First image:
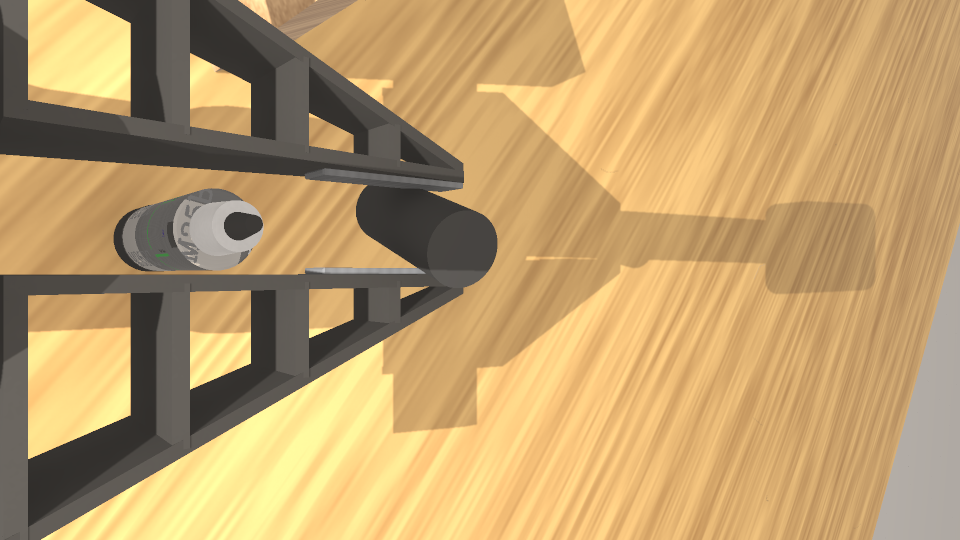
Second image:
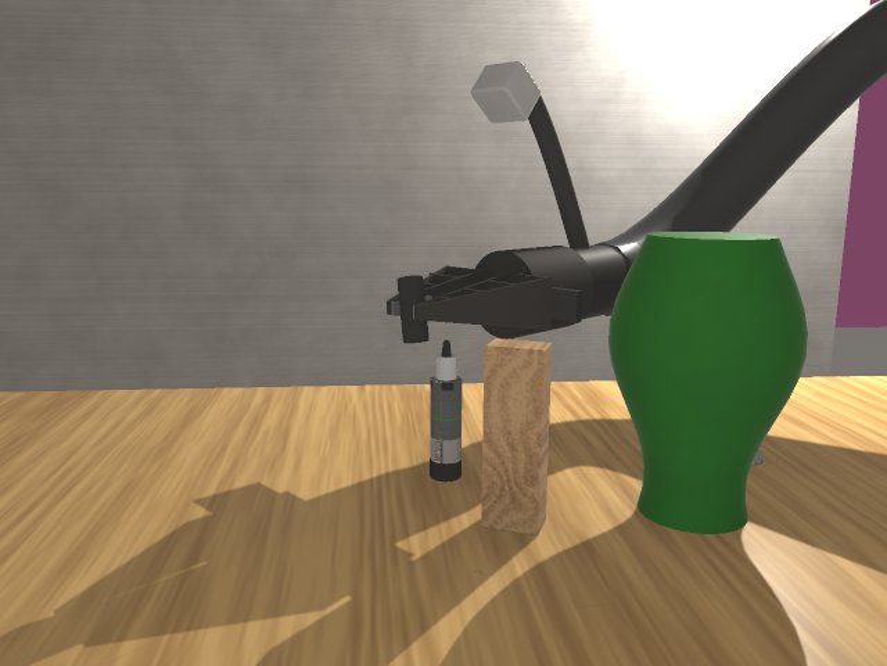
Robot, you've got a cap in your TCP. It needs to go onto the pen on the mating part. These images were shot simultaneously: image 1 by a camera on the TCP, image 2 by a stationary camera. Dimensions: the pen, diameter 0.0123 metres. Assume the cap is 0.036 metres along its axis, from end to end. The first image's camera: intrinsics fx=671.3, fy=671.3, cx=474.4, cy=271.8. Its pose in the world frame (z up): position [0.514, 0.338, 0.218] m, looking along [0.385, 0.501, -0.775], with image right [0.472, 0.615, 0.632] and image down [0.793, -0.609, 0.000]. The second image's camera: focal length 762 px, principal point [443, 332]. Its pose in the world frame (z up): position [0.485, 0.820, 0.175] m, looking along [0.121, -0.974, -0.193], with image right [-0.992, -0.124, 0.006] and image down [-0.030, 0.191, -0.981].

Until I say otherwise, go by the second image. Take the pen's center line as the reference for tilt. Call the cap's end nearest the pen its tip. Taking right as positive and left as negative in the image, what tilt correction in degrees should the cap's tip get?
-6°
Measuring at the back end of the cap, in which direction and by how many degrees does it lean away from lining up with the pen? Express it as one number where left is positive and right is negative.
+6°
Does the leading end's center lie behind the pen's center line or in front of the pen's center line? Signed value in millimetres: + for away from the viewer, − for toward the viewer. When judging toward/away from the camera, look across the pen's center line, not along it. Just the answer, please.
-23.2
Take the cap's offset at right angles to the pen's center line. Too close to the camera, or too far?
Too close.
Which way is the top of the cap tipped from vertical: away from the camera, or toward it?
away
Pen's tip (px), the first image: [254, 223]
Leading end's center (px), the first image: [386, 208]
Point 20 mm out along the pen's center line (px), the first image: [295, 217]
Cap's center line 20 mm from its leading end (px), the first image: [424, 229]
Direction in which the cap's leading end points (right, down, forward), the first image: [-0.50, -0.28, 0.82]
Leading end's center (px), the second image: [416, 341]
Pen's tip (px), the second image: [446, 340]
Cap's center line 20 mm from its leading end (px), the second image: [412, 306]
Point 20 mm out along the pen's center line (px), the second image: [446, 307]
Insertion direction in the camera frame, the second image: [-0.01, 0.98, 0.19]
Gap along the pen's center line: 4.3 mm
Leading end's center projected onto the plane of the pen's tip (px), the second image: [416, 349]
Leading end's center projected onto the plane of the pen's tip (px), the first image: [376, 210]
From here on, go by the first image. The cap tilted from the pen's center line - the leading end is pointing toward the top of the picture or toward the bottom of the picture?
Up
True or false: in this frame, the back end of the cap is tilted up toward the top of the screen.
False
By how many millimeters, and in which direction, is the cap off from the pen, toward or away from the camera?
29.0 mm away from the camera
